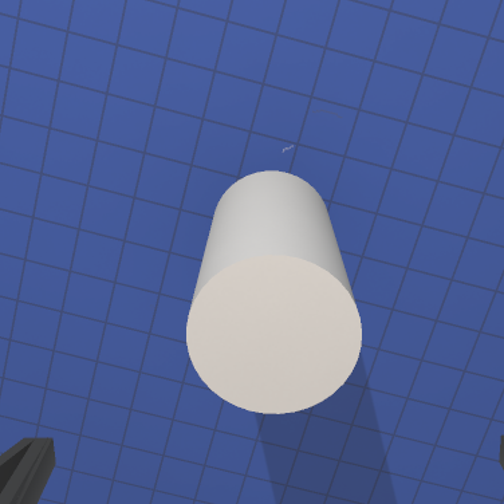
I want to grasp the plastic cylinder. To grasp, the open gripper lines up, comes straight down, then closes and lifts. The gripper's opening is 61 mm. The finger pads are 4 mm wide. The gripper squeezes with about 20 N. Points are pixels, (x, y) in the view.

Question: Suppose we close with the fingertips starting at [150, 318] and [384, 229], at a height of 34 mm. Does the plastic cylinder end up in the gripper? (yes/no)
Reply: yes
